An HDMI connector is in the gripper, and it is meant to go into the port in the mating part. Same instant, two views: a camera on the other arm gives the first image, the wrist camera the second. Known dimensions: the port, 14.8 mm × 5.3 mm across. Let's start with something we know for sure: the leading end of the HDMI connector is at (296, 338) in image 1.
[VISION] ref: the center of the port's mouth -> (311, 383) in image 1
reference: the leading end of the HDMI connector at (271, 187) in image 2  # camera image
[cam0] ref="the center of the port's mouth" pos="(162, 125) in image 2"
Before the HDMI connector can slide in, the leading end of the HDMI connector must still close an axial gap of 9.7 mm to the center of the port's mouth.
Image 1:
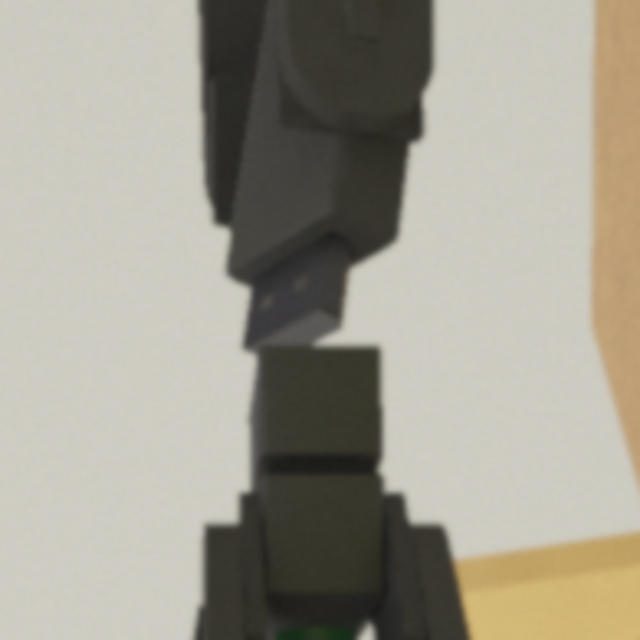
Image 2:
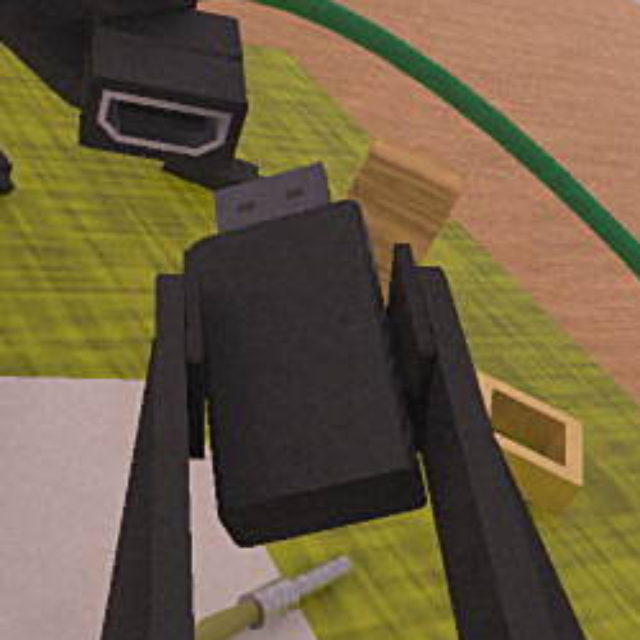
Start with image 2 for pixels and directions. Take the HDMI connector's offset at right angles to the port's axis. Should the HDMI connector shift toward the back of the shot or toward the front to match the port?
Toward the front

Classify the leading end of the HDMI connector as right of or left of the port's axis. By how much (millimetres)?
right, 13.2 mm

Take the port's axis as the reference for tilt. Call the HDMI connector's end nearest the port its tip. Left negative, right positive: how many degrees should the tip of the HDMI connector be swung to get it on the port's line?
2°

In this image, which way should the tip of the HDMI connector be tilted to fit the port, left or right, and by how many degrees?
Right, 2 degrees

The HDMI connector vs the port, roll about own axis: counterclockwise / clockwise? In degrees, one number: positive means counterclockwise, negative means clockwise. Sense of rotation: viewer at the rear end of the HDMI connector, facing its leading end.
32

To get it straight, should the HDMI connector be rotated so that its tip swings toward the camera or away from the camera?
Away from the camera

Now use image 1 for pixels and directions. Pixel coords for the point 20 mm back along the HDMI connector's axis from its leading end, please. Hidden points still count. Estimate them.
(320, 169)

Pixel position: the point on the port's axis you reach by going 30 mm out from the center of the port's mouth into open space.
(305, 90)

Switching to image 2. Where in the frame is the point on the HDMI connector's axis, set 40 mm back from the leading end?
(315, 459)

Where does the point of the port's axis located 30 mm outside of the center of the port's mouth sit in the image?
(164, 275)

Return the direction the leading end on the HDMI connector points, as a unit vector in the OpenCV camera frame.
[-0.08, -0.79, 0.61]

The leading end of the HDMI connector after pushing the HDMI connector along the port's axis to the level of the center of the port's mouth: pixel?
(266, 143)

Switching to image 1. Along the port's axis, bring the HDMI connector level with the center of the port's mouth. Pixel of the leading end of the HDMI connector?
(297, 428)

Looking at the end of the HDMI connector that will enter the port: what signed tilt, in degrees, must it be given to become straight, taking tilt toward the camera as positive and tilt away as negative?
-6°

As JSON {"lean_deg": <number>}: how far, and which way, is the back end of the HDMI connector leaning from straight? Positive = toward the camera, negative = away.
{"lean_deg": -6}
